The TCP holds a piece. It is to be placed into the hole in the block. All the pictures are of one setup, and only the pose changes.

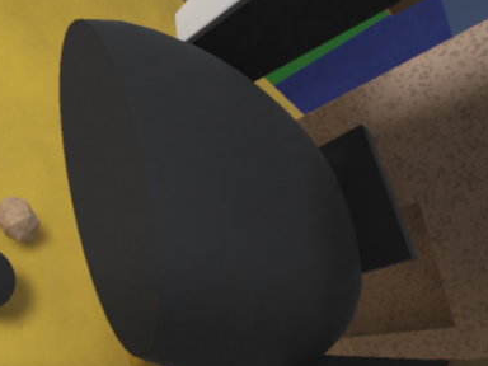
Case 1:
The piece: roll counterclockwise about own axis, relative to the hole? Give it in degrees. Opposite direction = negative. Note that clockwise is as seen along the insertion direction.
4
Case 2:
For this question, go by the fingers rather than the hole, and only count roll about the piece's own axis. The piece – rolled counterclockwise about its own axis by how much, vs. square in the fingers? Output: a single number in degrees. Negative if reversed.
11
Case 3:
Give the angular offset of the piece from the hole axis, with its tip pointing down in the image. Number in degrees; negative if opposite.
5
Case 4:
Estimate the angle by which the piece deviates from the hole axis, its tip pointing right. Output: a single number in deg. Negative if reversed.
4
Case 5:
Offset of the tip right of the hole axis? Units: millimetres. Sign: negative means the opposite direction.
-5.8
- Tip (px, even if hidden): [329, 222]
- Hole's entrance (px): [363, 277]
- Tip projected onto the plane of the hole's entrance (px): [345, 221]

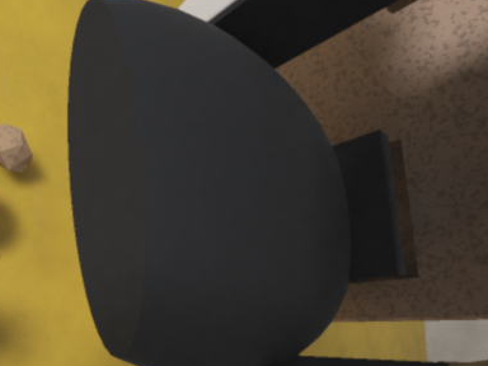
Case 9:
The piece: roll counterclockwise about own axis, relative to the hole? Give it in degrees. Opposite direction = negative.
0
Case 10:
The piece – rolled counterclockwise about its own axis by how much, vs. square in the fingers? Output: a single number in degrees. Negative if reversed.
0
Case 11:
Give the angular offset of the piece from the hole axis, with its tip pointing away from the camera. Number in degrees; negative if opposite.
0
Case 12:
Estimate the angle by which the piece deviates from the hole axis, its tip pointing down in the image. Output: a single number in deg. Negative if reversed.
0
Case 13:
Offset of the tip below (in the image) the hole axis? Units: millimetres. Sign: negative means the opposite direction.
0.0
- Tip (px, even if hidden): [329, 221]
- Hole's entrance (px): [334, 222]
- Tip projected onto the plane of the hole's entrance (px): [334, 222]

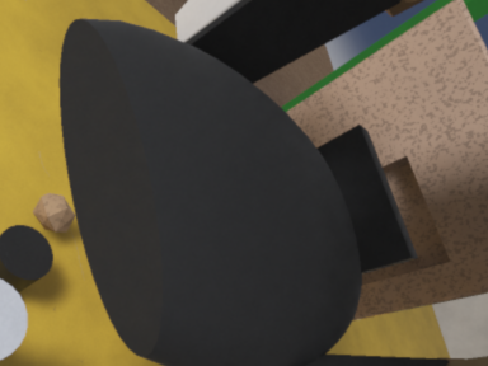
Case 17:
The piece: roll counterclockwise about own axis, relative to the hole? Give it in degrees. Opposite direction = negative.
0
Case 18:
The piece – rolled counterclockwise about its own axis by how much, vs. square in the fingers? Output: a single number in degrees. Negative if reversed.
11
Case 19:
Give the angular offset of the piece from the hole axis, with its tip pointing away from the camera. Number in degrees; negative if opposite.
0
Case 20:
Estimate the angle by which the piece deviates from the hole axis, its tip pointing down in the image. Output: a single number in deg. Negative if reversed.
0
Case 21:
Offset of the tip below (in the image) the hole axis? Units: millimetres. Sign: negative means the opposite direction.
0.0
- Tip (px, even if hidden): [328, 222]
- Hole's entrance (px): [365, 229]
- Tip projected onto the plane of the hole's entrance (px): [365, 230]
